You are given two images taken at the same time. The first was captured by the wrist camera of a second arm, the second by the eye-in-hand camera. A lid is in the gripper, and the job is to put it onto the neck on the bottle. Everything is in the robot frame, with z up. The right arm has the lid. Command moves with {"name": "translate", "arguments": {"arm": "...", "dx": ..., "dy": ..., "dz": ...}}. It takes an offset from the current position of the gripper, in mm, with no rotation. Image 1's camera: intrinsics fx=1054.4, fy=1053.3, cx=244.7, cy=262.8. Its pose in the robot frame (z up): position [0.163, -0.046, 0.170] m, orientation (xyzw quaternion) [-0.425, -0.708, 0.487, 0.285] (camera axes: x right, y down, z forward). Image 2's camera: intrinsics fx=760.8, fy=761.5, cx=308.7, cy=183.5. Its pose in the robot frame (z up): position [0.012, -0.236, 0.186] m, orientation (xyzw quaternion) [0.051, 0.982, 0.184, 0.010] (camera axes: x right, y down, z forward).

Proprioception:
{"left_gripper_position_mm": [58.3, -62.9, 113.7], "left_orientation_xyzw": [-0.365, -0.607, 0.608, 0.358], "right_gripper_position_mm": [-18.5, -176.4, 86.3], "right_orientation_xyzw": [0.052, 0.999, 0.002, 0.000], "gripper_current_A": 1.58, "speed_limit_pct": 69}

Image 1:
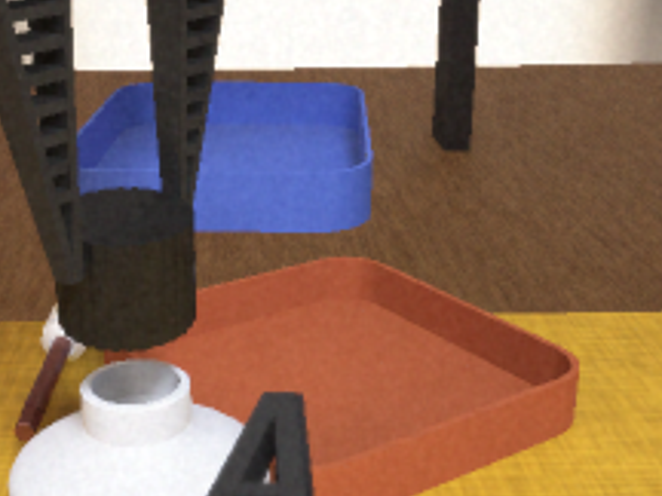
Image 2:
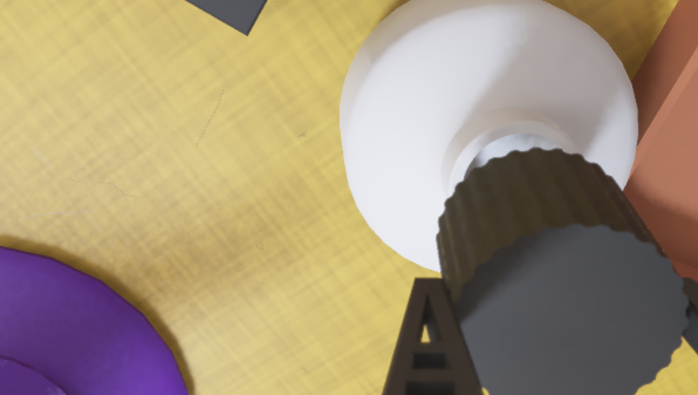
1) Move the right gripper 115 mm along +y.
{"name": "translate", "arguments": {"arm": "right", "dx": 0.0, "dy": 115.0, "dz": 0.0}}
